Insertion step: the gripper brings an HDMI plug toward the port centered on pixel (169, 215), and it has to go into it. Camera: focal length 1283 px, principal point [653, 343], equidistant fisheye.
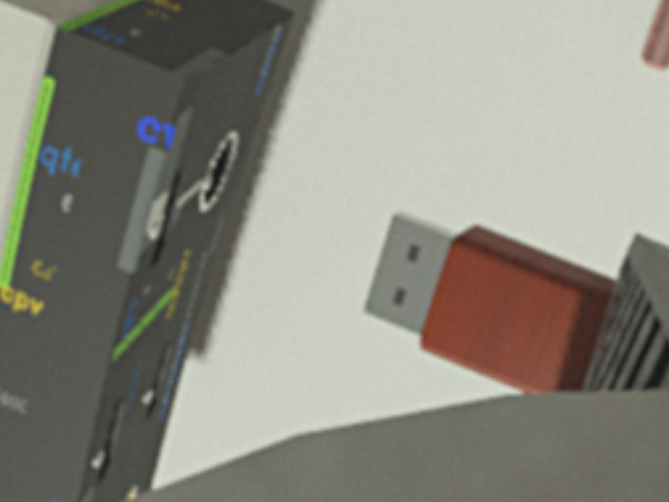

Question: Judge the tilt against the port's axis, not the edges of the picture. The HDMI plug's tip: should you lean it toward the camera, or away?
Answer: toward

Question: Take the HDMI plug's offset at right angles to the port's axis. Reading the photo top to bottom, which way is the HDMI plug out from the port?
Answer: Toward the top

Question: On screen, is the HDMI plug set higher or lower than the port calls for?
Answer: higher

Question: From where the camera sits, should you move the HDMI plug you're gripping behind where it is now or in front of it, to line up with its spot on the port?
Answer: In front
